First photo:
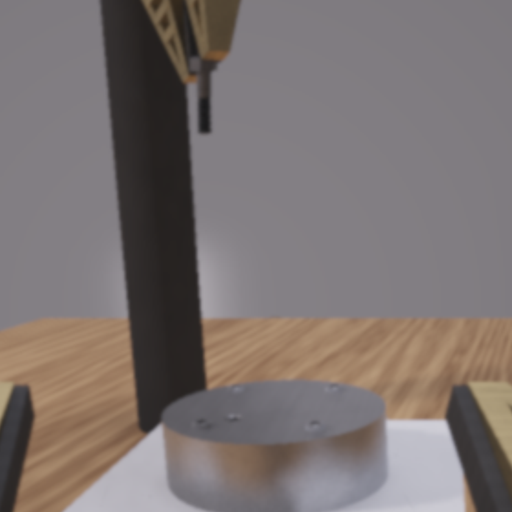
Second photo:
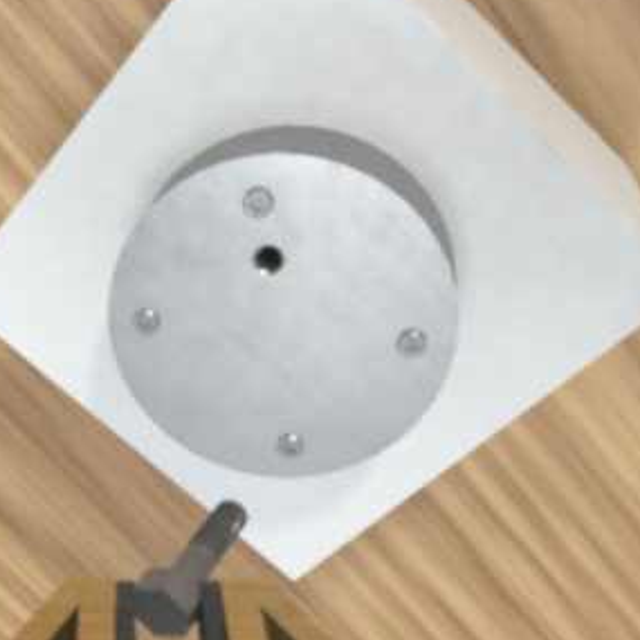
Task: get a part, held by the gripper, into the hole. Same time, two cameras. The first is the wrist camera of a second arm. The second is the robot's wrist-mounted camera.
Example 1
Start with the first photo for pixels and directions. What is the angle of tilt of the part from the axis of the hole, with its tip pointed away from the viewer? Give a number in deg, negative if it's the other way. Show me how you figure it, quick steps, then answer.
If it were straight, the part would be seen about 94° from end-on
It's seen about 81° from end-on
Its tail end leans 94 - 81 = 13° toward the viewer, so its tip points away from the viewer
So: 13
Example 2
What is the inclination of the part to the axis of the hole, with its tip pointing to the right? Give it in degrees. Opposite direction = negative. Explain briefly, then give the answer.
Tip at [204, 133]
10 mm back along its center line: [204, 94]
If it were straight, that would be at [201, 94]
The difference has a component of 2.6 px to the right
At about 3.77 px/mm, that's 2.6 / 3.77 = 0.7 mm
Its tail end leans asin(0.7 / 10) = 4° that way, so its tip points to the left
So: -4
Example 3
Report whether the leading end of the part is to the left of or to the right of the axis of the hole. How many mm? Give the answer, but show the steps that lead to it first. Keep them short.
Tip at [204, 133], hole at [232, 417]
Gap along the axis ≈ 78.1 mm
Pushed straight in, it lands at [225, 413]
Its miss has a component of 6.6 px to the left
Scale that way ≈ 3.56 px/mm
Offset = 6.6 / 3.56 = 1.9 mm
So: 1.9 mm left
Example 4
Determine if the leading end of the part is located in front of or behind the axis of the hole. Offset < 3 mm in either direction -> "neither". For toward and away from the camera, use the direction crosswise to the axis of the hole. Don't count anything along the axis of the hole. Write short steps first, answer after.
The first photo: tip at [204, 133], hole at [232, 417]
The second photo: tip at [232, 513], hole at [268, 260]
Let g be the gap along the axis, d the offset away from the first photo's camera, and s the offset to the right in the first photo
s ≈ -1.8 mm
In the first photo it looks 76.3 mm out along the axis: 0.96 g + 0.29 d = 76.3
In the second photo it looks 5.4 mm across the axis (right is positive): 0.99 d - 0.15 s = 5.4
Solving: g = 77.9 mm, d = 5.2 mm
So: Behind
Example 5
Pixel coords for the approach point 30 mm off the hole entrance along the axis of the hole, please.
[224, 311]
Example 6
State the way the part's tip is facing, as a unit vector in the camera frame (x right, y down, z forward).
[0.01, 0.93, 0.37]
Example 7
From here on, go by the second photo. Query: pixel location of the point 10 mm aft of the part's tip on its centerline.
[197, 561]
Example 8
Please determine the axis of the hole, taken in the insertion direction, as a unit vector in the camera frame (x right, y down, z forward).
[0.24, -0.54, 0.81]
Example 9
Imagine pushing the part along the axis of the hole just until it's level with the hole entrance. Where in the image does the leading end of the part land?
[299, 264]
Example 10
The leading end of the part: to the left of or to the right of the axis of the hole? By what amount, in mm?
5.4 mm right
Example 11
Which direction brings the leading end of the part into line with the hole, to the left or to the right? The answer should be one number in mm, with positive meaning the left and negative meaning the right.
5.4
